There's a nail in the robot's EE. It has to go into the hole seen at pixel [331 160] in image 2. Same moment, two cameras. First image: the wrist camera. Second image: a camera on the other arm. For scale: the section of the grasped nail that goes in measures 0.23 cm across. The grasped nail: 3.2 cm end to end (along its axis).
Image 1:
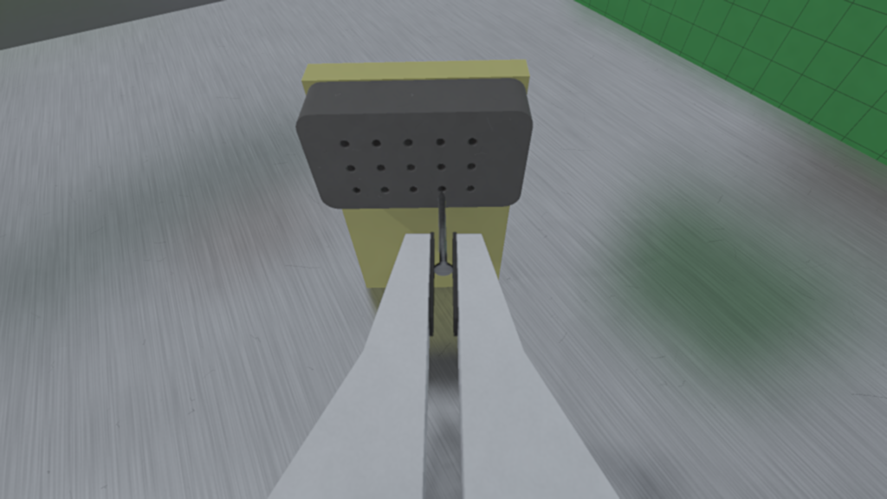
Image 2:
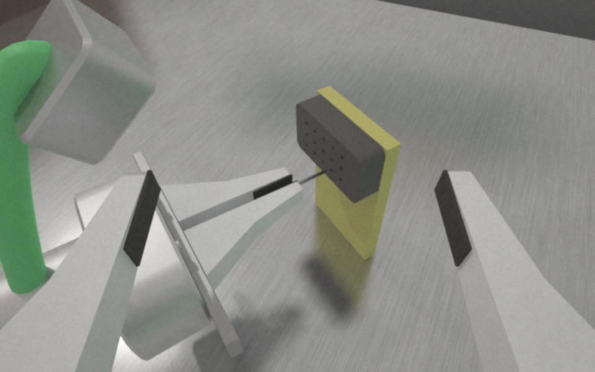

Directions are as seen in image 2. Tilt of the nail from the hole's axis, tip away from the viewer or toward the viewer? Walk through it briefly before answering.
Tip at (327, 170)
10 mm back along its center line: (314, 176)
If it were straight, that would be at (314, 176)
The difference has a component of 0.3 px toward the viewer
At about 0.63 px/mm, that's 0.3 / 0.63 = 0.5 mm
Its tail end leans asin(0.5 / 10) = 3° that way, so its tip points away from the viewer
So: Away
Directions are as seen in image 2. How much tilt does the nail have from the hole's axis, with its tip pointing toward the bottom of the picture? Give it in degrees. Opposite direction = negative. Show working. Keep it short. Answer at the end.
Tip at (327, 170)
10 mm back along its center line: (314, 176)
If it were straight, that would be at (314, 176)
The difference has a component of 0.1 px toward the top of the picture
At about 1.64 px/mm, that's 0.1 / 1.64 = 0.1 mm
Its tail end leans asin(0.1 / 10) = 1° that way, so its tip points toward the bottom of the picture
So: 1
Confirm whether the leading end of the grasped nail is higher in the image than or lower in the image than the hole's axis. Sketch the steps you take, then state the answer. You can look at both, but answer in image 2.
Tip at (327, 170), hole at (331, 160)
Gap along the axis ≈ 2.8 mm
Pushed straight in, it lands at (331, 168)
Its miss has a component of 7.1 px toward the bottom of the picture
Scale that way ≈ 1.62 px/mm
Offset = 7.1 / 1.62 = 4.4 mm
So: Lower
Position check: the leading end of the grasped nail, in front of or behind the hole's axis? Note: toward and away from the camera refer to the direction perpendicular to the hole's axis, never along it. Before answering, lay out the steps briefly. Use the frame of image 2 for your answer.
Image 2: tip at (327, 170), hole at (331, 160)
Image 1: tip at (441, 190), hole at (441, 167)
Let g be the gap along the axis, d the offset away from image 2's camera, and s the offset downward in image 2
s ≈ 4.4 mm
In image 2 it looks 5.0 mm out along the axis: 0.9 g + 0.44 d = 5.0
In image 1 it looks 0.1 mm across the axis (right is positive): -0.6 d + 0.8 s = 0.1
Solving: g = 2.8 mm, d = 5.7 mm
So: Behind
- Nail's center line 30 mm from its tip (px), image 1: (443, 264)
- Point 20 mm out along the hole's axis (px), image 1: (441, 215)
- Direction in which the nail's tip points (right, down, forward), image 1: [-0.02, -0.77, 0.64]
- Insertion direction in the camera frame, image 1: [0.00, -0.79, 0.61]
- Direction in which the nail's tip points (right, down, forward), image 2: [0.83, -0.40, 0.38]
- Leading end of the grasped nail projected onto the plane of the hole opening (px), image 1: (441, 184)
